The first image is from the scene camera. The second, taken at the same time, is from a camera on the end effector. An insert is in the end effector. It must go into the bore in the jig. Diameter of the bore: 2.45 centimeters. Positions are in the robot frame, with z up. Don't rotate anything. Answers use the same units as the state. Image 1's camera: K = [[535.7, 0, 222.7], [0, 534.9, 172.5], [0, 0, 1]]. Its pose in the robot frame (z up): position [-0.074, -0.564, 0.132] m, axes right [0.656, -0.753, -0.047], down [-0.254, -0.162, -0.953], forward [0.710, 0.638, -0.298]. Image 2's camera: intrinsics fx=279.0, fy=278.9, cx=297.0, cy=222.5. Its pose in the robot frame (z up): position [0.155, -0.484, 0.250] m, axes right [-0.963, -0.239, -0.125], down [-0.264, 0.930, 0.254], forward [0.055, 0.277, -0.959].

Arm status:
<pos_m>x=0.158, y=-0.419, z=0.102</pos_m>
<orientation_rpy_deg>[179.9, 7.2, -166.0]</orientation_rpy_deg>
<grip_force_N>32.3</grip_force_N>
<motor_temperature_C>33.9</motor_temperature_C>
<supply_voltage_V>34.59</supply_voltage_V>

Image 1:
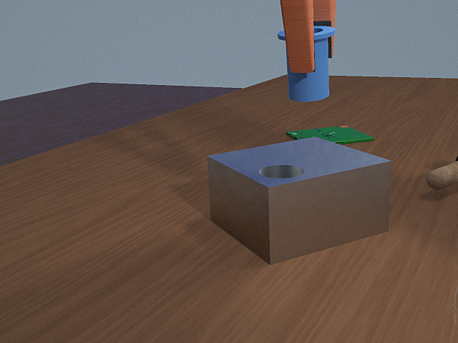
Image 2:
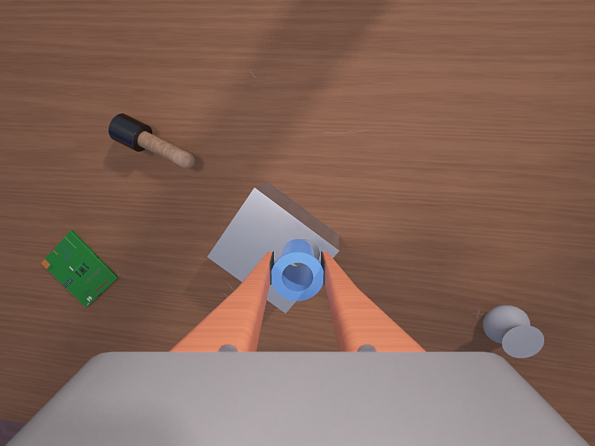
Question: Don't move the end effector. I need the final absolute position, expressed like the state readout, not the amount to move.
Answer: x=0.158, y=-0.419, z=0.102

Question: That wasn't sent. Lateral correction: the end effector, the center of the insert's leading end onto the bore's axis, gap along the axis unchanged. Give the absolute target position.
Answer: x=0.154, y=-0.404, z=0.102

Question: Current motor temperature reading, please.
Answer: 33.9 C
